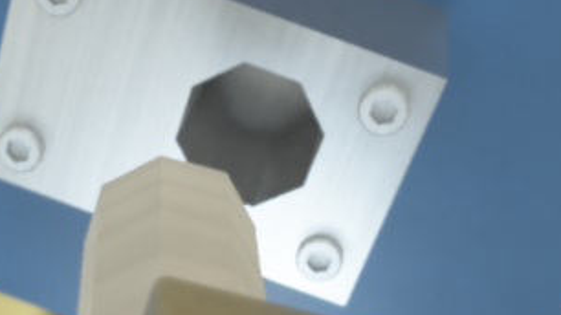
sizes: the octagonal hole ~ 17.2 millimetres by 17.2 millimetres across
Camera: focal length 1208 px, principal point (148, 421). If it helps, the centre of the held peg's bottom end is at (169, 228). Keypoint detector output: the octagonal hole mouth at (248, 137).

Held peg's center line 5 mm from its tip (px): (170, 252)
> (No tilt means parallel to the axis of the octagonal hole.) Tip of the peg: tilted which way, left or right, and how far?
12.1° to the left
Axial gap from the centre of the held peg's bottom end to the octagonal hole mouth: 0.031 m
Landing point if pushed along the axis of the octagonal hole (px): (217, 124)
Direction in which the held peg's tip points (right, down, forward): [0.01, -0.61, 0.79]
